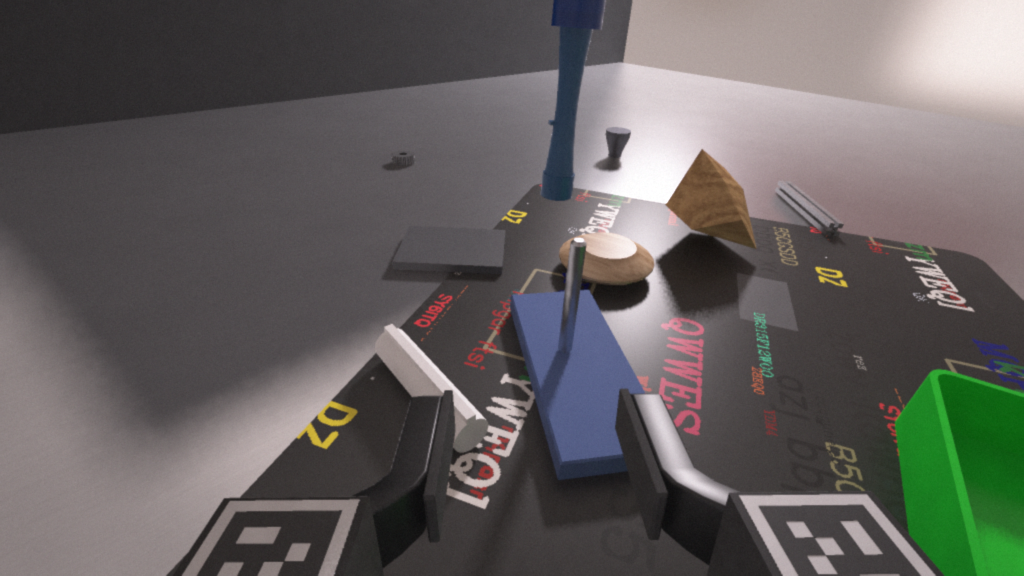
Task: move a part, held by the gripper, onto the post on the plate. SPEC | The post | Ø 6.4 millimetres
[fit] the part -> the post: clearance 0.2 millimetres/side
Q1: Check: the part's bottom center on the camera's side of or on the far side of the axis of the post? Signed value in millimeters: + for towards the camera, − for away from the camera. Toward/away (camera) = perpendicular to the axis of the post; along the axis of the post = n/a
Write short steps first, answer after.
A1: Bottom at (556, 195), post at (579, 239)
Gap along the axis ≈ 18.0 mm
Pushed straight on, it lands at (551, 239)
Its miss has a component of 2.6 px towards the camera
Scale that way ≈ 1.17 px/mm
Offset = 2.6 / 1.17 = 2.2 mm
Answer: 2.2

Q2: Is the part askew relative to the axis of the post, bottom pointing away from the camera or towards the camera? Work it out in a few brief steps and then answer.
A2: If it were straight, the part would be seen about 68° from end-on
It's seen about 72° from end-on
Its rear end leans 72 - 68 = 4° away from the camera, so its bottom points towards the camera
Answer: towards

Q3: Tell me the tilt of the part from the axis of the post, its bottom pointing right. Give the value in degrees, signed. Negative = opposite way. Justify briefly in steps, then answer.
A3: Bottom at (556, 195)
50 mm back along its center line: (574, 42)
If it were straight, that would be at (570, 42)
The difference has a component of 3.7 px right
At about 3.24 px/mm, that's 3.7 / 3.24 = 1.1 mm
Its rear end leans asin(1.1 / 50) = 1° that way, so its bottom points left
Answer: -1
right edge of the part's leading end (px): (571, 197)
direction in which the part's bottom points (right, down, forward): [-0.07, 0.86, 0.50]
